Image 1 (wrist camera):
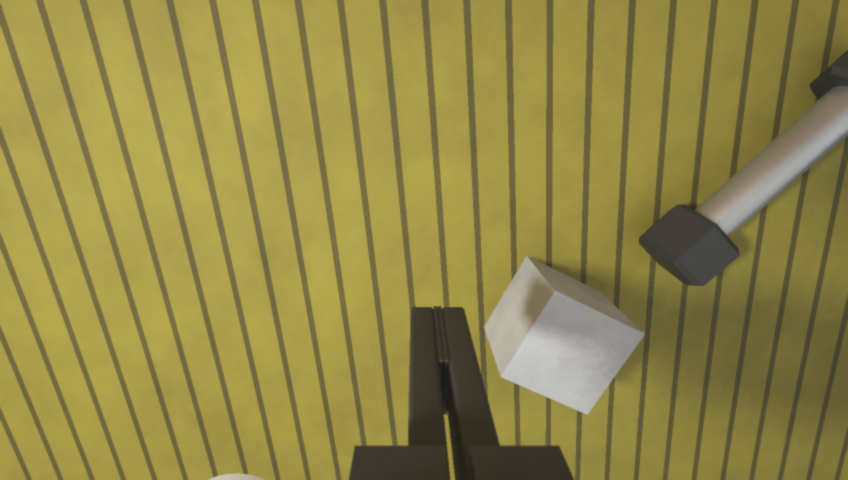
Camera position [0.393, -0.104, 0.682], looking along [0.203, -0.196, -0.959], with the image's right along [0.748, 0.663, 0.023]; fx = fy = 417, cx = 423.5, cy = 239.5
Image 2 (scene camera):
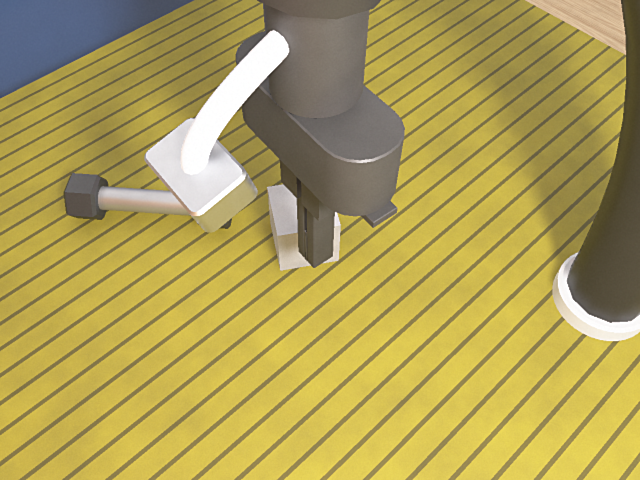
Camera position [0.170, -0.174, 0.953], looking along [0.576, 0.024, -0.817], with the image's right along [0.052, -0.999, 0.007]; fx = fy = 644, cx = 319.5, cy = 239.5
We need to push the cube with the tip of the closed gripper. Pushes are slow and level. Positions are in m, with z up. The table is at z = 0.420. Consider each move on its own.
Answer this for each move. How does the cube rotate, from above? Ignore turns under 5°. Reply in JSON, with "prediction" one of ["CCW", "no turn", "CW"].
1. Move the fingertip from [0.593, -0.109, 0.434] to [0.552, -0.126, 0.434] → {"prediction": "CCW"}
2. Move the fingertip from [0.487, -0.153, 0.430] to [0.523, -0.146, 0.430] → {"prediction": "no turn"}
